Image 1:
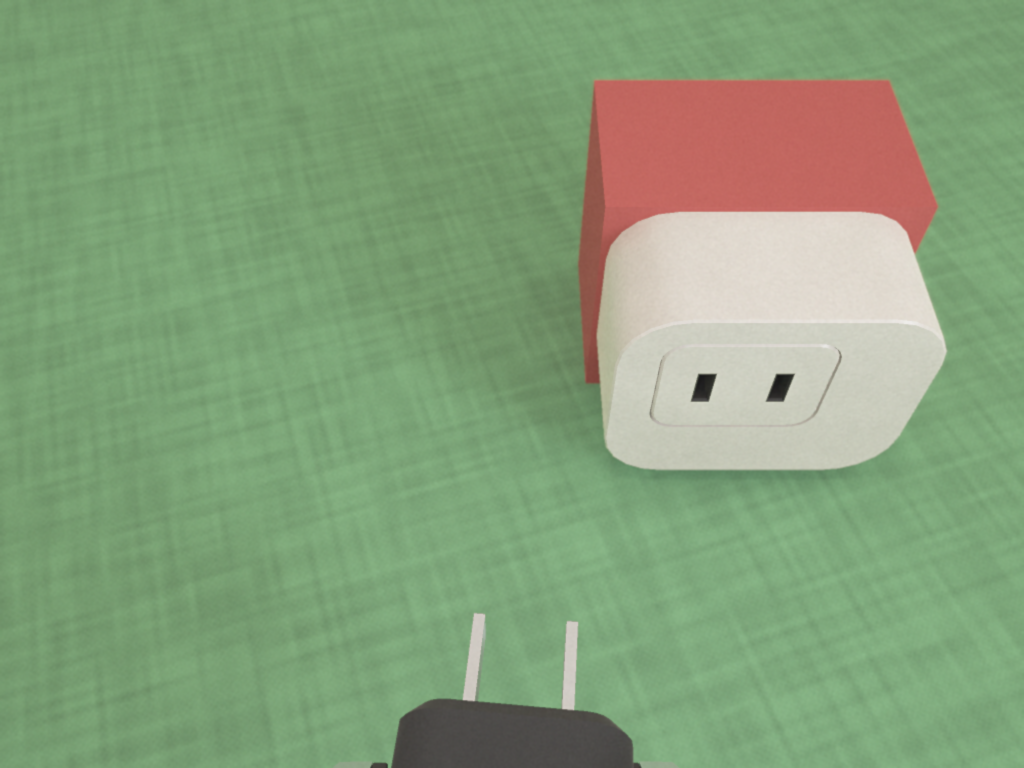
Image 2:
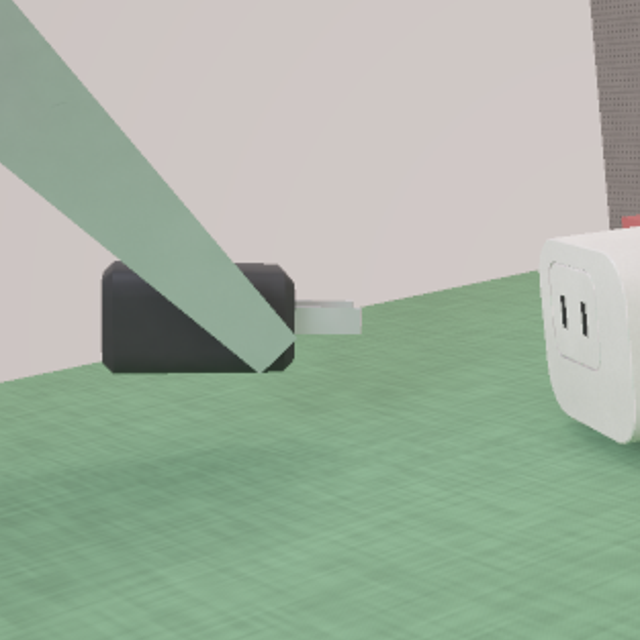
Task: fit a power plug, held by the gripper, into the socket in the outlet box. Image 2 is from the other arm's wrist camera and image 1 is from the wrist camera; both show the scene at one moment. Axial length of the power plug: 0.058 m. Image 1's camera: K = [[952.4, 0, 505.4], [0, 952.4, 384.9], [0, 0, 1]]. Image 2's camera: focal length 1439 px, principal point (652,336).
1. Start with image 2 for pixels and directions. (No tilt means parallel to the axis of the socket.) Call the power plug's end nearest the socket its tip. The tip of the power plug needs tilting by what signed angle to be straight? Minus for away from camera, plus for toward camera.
-3.7°
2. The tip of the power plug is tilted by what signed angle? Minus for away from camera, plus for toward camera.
+3.7°
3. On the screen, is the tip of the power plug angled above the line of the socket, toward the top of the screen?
No
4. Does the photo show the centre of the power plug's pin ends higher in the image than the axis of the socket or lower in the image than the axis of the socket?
Higher
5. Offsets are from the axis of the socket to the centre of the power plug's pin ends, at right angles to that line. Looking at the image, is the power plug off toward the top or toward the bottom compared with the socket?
It's off toward the top of the image.
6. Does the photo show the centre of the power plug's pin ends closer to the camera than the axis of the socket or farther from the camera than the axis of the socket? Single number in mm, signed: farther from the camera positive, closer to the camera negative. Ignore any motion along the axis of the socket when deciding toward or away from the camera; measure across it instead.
35.7
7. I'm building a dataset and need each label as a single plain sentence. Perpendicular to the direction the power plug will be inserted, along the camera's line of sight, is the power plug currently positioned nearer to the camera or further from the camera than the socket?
It is positioned further from the camera.
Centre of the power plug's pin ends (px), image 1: (525,627)
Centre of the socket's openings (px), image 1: (741,387)
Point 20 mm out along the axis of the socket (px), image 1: (760,493)
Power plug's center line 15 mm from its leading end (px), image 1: (516,731)
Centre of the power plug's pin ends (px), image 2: (357,317)
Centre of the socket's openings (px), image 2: (573,315)
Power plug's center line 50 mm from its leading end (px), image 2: (138,316)
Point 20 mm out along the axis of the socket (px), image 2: (491,328)
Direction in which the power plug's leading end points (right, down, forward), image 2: [0.94, 0.00, 0.34]
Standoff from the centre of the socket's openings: 42.0 mm
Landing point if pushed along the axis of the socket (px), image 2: (520,292)
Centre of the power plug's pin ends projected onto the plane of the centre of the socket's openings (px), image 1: (522,384)
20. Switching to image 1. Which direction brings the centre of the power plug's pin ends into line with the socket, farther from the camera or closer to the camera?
Farther
